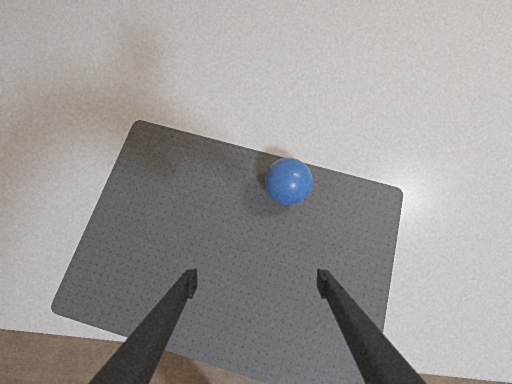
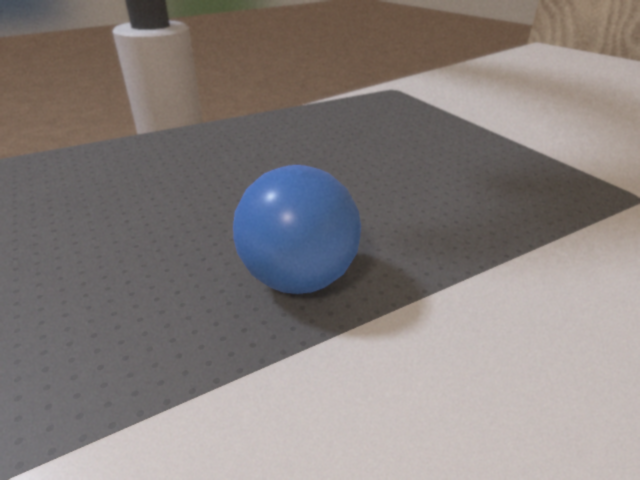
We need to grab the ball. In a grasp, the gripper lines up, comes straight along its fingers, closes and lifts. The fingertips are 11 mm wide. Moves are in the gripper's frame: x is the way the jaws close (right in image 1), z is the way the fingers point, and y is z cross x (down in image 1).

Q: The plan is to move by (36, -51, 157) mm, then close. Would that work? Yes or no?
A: Yes

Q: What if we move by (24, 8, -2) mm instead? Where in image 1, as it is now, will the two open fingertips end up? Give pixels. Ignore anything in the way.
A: (240, 291) and (360, 291)

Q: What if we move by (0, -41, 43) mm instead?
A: (208, 193) and (305, 193)
